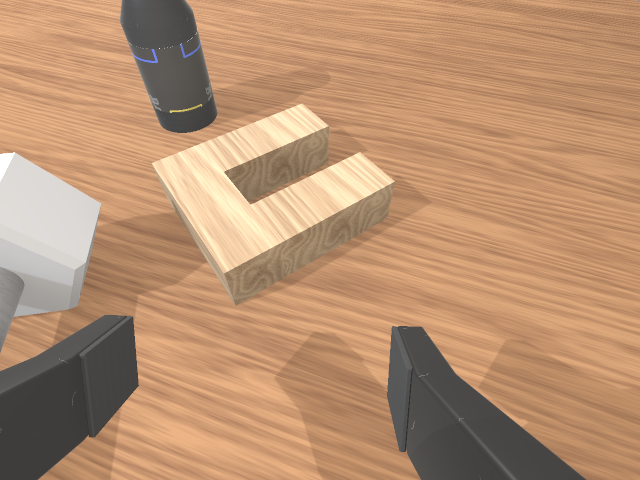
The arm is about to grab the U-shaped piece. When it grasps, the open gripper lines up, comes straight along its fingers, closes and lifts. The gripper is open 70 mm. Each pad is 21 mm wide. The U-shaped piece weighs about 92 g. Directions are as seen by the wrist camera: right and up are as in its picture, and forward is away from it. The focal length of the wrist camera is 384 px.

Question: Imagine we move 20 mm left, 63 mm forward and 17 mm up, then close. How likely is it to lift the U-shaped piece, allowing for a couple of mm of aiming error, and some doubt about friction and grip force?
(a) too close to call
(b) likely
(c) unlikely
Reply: c

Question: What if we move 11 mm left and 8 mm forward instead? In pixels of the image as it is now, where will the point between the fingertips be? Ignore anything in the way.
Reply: (227, 348)

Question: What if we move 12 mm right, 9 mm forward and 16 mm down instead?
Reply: (305, 401)

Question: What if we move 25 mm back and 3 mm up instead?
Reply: (243, 380)

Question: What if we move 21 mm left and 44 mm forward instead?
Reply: (226, 322)

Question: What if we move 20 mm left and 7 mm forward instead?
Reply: (198, 348)

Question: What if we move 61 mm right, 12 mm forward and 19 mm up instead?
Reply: (465, 283)
